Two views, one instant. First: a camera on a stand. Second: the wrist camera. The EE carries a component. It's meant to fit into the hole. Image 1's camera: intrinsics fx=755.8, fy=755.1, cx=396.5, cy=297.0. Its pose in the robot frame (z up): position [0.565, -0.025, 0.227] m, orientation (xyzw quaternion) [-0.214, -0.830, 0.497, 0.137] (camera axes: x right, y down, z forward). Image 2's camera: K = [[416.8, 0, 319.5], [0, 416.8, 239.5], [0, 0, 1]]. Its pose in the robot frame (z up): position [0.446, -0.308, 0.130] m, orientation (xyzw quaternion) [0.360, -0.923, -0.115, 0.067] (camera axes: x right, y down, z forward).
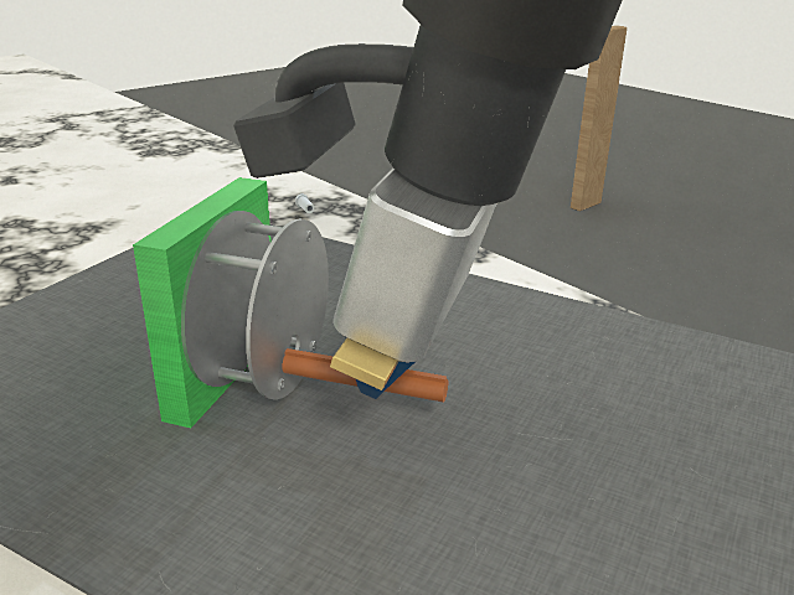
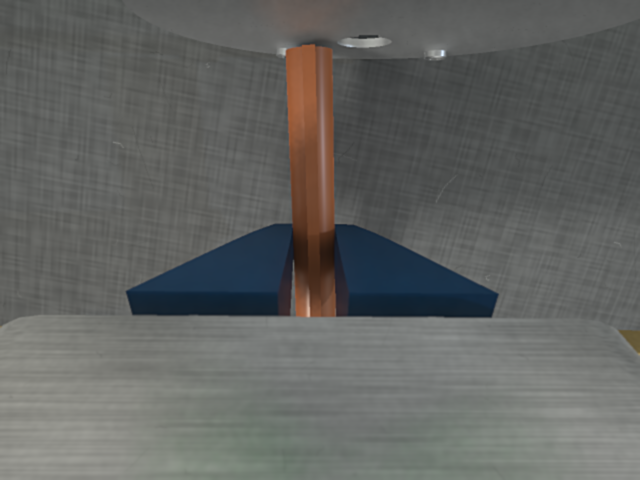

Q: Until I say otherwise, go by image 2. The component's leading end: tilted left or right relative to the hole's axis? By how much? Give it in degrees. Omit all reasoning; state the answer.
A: left, 2°

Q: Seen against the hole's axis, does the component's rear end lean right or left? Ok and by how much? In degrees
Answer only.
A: right, 2°

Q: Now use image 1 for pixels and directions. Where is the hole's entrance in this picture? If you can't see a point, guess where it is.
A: [294, 346]

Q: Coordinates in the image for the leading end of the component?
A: [286, 362]

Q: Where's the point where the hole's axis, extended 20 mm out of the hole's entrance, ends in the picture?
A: [331, 353]

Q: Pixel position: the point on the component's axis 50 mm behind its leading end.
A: [384, 379]

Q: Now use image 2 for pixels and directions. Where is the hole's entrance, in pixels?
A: [364, 42]

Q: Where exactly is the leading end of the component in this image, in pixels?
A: [308, 50]

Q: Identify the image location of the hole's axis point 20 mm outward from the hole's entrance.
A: [361, 132]

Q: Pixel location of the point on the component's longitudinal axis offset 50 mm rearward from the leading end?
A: [314, 255]

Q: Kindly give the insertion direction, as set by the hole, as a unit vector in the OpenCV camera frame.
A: [0.01, -0.97, -0.26]

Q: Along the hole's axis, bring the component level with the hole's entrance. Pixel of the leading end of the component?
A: [308, 42]

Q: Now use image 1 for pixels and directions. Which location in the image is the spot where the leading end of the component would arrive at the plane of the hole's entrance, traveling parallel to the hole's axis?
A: [283, 361]
